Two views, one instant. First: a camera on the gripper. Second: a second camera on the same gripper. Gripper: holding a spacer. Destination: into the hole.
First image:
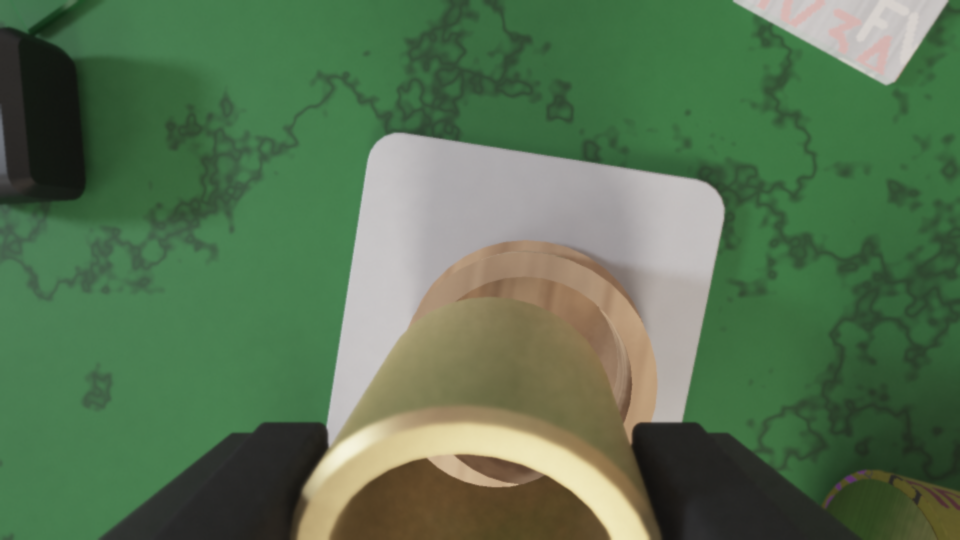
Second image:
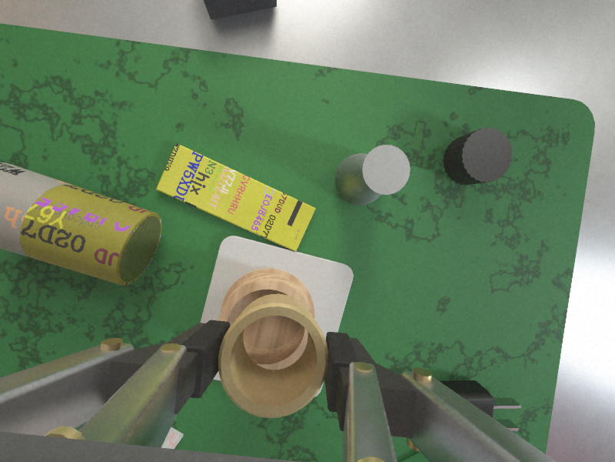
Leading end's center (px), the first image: (492, 408)
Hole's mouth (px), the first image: (524, 382)
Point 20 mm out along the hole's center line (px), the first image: (521, 425)
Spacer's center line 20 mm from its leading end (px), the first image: (480, 504)
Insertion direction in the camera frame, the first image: [0.10, -0.06, 0.99]
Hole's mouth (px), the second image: (266, 327)
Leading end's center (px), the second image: (275, 335)
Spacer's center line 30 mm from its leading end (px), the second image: (274, 360)
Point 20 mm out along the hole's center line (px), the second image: (263, 349)
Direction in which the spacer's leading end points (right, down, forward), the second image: [-0.10, 0.12, 0.99]
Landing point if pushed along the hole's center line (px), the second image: (276, 325)
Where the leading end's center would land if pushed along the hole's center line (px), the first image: (497, 387)

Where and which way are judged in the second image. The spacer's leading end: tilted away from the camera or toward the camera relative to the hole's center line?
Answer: Away

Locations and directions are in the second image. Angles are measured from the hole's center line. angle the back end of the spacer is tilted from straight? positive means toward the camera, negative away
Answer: +11.7°

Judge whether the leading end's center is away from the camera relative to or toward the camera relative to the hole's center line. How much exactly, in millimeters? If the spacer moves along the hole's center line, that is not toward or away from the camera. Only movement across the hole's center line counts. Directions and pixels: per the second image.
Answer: Toward, 1 mm

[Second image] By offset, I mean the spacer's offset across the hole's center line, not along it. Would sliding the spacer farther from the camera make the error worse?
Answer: No

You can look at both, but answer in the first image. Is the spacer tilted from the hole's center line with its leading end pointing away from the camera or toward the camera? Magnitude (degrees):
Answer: Toward, 11.5°

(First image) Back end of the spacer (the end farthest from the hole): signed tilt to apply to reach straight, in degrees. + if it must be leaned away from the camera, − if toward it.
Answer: -11.5°

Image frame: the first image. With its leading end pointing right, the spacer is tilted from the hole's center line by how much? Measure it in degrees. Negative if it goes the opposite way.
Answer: -2.2

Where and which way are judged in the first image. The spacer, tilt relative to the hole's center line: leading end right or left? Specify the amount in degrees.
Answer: Left, 2.2°
